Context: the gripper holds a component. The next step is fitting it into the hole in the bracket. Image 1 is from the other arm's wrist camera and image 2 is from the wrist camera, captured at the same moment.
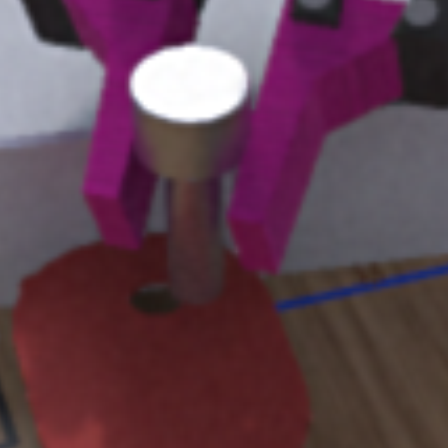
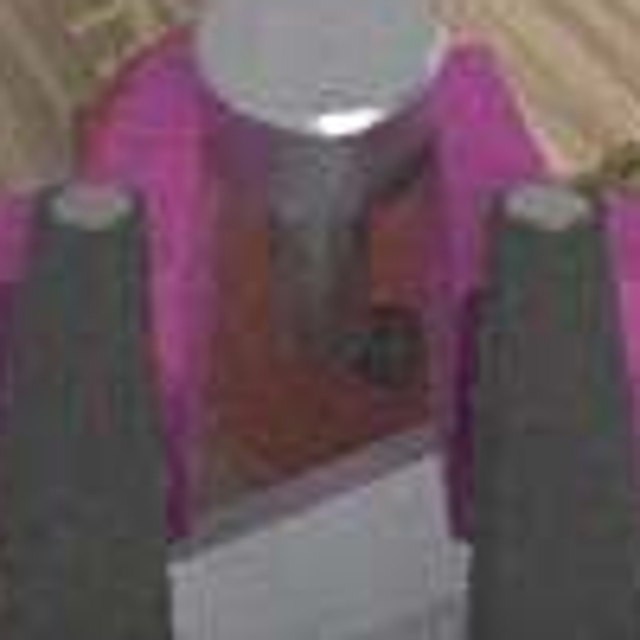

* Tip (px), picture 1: (196,285)
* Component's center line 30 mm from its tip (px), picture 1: (191,119)
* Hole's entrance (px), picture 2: (392,346)
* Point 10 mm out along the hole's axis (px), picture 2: (396,280)
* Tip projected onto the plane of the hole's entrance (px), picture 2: (319,348)
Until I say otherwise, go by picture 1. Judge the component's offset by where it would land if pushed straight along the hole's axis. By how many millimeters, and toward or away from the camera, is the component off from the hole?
1.7 mm toward the camera.
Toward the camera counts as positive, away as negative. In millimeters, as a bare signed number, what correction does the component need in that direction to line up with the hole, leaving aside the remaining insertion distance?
-1.7
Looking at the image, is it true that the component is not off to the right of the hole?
No
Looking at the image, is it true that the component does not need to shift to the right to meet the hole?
Yes
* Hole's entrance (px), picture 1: (156,295)
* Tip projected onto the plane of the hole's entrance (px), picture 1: (196,302)
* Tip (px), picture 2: (319,327)
